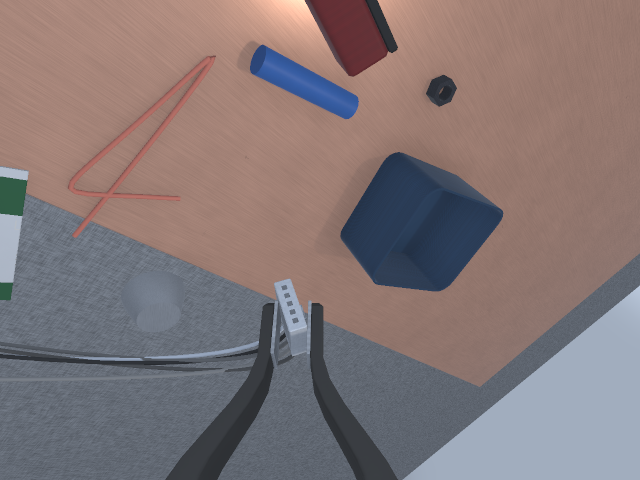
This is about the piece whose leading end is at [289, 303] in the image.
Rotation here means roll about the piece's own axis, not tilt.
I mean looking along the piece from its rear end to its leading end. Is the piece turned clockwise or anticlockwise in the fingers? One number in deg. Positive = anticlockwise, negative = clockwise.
-19
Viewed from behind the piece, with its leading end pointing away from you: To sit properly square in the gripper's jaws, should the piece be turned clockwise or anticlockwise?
Anticlockwise
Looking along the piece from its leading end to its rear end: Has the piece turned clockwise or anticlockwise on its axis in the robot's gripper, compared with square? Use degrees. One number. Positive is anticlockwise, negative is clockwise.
19
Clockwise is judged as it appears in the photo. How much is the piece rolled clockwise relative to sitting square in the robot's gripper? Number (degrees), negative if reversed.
-19
